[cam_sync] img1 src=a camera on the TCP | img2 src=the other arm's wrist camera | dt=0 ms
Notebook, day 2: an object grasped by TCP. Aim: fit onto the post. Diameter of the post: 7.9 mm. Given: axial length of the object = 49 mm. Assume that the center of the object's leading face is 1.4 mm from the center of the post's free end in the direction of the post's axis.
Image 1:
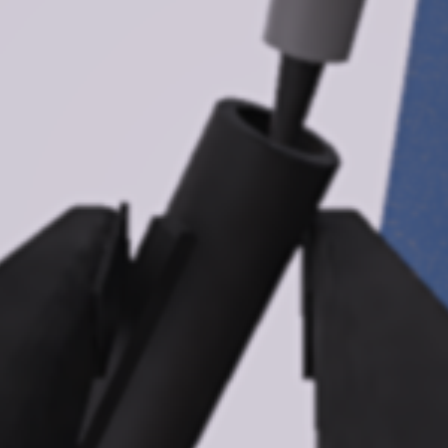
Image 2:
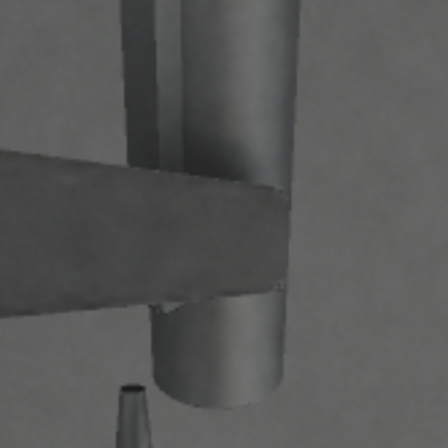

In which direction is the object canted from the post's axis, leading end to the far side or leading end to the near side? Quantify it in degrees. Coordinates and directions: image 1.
far side, 1 deg
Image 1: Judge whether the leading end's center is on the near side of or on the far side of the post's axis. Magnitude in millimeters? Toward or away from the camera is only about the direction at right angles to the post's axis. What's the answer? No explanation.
far side, 8.0 mm
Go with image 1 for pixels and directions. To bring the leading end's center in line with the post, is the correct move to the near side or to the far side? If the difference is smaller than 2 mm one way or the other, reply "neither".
near side
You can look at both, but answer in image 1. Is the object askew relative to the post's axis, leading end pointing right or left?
right
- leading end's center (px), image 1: (280, 130)
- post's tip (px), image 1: (283, 142)
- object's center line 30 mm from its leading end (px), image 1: (144, 408)
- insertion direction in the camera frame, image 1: [0.24, -0.90, -0.37]
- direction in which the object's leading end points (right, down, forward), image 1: [0.44, -0.84, -0.32]
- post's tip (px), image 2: (132, 388)
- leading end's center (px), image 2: (217, 374)
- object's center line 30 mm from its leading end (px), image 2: (219, 33)
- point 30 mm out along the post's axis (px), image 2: (124, 34)
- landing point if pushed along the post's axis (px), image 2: (217, 389)
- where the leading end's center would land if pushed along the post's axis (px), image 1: (284, 114)
